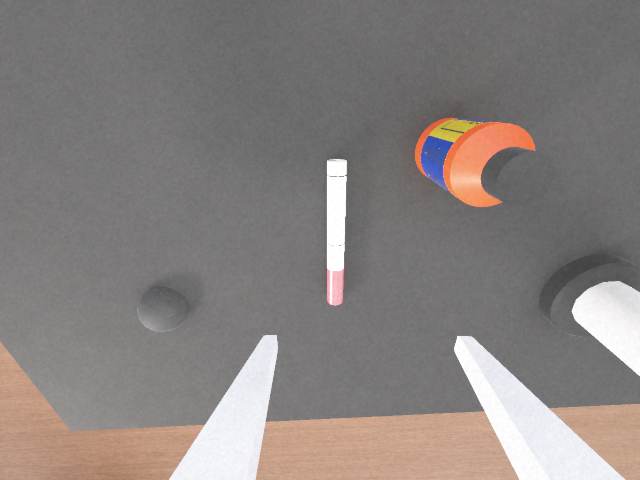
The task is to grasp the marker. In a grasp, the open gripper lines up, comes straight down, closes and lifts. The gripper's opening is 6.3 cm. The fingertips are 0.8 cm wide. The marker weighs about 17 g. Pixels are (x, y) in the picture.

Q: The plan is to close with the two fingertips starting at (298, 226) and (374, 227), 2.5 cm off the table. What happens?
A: The fingers miss it, and close on air.
